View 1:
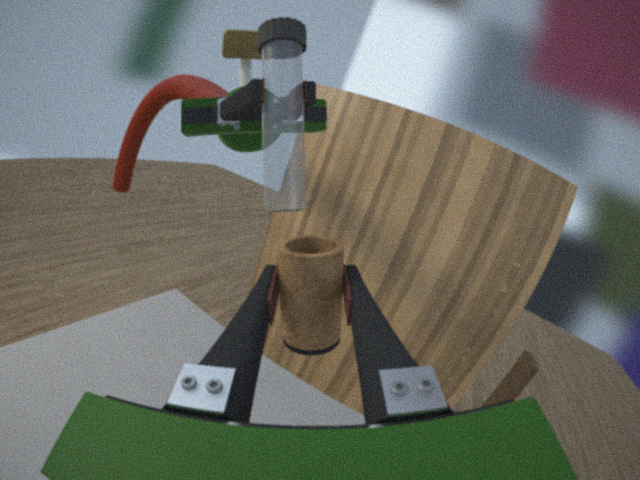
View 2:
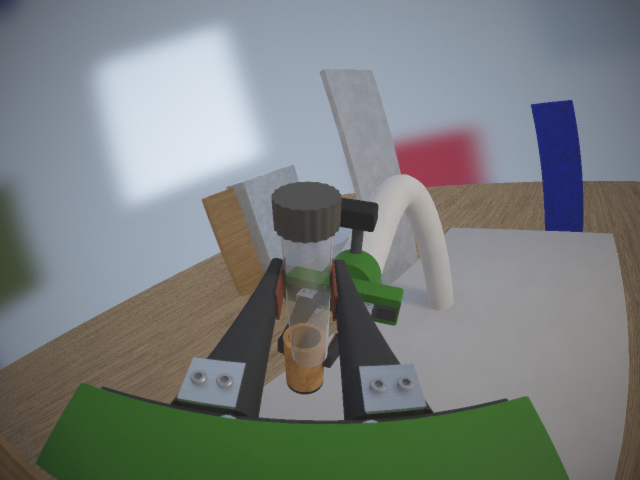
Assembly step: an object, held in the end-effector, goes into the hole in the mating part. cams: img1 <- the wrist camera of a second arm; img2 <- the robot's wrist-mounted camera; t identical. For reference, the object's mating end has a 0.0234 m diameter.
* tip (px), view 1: (285, 210)
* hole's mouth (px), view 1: (310, 245)
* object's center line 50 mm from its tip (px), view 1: (283, 122)
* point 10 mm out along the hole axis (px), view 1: (310, 224)
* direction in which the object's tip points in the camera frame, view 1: [0.03, 0.99, 0.16]
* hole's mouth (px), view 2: (304, 336)
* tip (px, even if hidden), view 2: (309, 353)
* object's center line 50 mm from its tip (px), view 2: (308, 301)
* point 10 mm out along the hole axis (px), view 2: (304, 327)
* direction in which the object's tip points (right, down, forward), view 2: [0.00, 0.83, 0.55]
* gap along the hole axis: 12.1 mm
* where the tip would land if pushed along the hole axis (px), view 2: (309, 364)
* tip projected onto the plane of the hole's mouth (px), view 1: (286, 231)
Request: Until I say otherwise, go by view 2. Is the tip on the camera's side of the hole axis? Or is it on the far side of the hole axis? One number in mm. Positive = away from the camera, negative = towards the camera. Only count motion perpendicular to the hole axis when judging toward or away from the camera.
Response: -28.0
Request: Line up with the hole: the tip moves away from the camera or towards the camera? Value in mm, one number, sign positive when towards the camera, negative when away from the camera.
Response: -28.0
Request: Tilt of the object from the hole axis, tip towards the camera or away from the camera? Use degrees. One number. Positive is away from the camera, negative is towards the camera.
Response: +8.2
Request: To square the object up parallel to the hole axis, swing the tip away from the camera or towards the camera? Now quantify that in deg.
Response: towards, 8.2°
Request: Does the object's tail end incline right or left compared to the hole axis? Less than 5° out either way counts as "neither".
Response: neither
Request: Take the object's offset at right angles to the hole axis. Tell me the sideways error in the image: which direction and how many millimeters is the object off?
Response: Right, 3.6 mm
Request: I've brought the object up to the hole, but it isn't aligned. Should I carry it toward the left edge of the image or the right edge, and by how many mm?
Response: The left edge, 3.6 mm
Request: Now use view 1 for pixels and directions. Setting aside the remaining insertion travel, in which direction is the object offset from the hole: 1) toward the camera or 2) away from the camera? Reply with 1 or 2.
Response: 2
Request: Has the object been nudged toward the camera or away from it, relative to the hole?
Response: Away from it
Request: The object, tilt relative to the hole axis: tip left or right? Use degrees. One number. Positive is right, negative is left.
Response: +1.4
